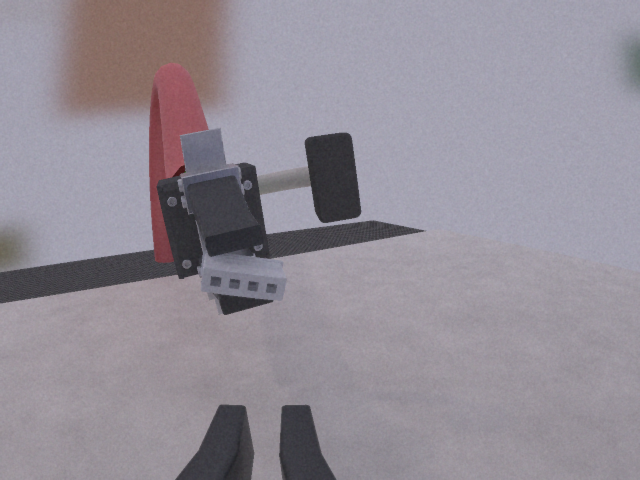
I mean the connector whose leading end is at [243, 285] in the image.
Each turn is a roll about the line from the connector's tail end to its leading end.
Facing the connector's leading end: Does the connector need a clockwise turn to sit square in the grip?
no
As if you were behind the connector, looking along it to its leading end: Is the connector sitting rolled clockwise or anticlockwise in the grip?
anticlockwise
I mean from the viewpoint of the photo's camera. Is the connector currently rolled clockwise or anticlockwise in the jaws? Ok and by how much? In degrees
clockwise, 20.0 degrees
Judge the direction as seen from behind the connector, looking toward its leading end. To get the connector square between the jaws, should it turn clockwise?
yes
